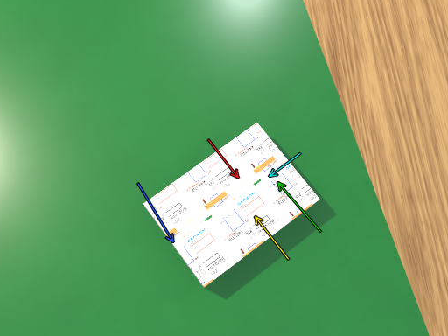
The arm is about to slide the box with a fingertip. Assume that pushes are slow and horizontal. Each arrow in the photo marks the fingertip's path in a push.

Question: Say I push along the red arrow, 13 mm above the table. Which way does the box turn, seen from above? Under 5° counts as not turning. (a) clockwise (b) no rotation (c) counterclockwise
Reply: a
